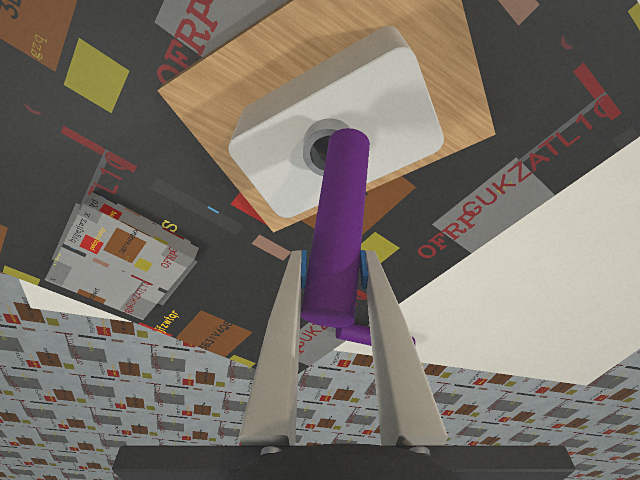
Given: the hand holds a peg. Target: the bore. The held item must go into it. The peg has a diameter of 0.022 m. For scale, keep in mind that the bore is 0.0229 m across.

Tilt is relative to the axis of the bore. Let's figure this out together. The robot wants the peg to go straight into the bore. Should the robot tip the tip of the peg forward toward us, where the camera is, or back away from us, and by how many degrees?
Back away from us, 18 degrees.

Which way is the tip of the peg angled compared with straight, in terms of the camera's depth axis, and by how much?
Toward the camera, 18°

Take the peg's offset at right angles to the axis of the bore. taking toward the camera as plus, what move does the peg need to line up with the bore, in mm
-11 mm

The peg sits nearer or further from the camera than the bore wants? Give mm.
Nearer, 11 mm.

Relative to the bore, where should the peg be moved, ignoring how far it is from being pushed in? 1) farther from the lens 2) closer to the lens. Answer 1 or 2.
1

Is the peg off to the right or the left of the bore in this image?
The right

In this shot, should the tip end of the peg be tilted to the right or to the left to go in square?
It should be tilted to the left.

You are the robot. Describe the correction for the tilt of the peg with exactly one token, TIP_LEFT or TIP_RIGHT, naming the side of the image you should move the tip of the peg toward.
TIP_LEFT

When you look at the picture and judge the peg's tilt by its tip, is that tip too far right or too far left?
The tip is too far right.
